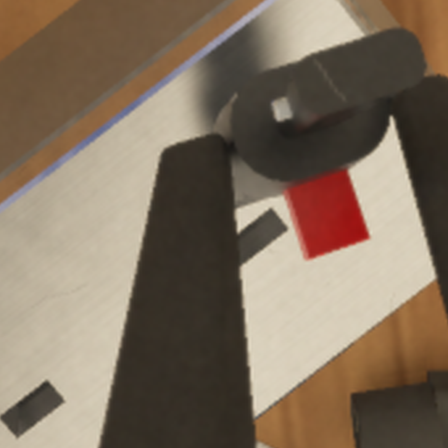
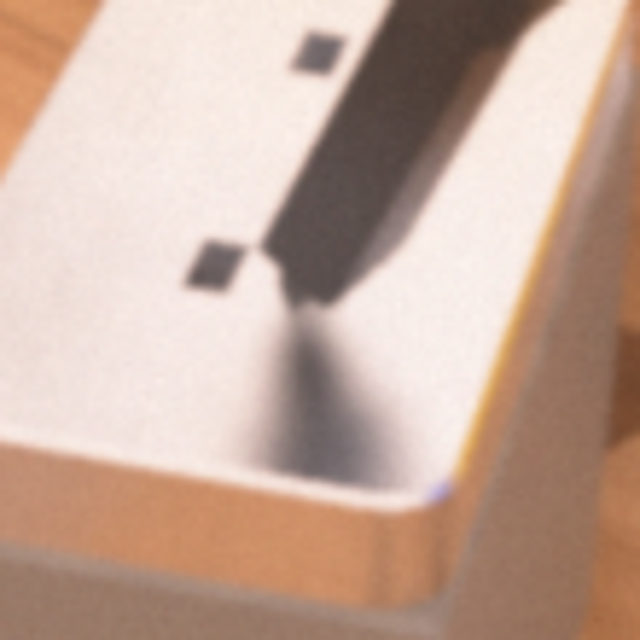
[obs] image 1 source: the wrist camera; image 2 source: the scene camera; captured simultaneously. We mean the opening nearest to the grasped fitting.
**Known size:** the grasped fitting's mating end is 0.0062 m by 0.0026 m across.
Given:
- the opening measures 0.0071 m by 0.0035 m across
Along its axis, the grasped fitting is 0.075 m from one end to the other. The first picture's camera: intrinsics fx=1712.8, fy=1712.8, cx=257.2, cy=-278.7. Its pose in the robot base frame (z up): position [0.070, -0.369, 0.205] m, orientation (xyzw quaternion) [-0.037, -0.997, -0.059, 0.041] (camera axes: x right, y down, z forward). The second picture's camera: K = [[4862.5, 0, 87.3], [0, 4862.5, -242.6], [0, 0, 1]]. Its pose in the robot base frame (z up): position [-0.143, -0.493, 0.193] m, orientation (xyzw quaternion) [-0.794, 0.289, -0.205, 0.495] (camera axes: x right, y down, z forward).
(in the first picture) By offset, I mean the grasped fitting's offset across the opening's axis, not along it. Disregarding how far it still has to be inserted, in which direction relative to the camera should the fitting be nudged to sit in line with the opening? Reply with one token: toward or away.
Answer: away
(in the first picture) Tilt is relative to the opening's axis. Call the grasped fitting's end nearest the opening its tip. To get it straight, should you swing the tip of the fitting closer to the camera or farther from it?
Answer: closer
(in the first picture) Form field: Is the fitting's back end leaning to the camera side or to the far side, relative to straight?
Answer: The back end leans 26° to the camera side.
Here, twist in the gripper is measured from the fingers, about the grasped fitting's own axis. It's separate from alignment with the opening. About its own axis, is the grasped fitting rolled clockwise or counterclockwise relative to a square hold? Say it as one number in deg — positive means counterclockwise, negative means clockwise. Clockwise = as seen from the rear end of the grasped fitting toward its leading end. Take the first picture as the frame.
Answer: 4
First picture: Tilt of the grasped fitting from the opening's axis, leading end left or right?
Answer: Left
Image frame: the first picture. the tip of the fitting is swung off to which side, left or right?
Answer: left
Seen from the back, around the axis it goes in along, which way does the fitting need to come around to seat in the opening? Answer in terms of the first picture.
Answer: Counterclockwise
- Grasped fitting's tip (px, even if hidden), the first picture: (244, 176)
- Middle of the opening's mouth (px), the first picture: (256, 236)
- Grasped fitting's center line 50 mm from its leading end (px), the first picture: (309, 117)
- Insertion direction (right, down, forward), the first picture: [-0.09, -0.11, 0.99]
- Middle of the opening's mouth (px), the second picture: (215, 266)
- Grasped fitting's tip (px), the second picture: (300, 300)
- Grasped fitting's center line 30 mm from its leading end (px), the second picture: (445, 40)
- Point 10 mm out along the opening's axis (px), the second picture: (223, 140)
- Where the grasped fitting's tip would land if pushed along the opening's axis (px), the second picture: (299, 307)
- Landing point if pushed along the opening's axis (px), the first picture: (243, 174)
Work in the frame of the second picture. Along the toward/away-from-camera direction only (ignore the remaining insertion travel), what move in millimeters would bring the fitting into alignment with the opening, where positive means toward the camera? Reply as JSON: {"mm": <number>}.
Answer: {"mm": -5}
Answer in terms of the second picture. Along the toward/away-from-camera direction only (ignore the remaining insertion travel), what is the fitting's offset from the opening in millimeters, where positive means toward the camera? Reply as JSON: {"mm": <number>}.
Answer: {"mm": 5}
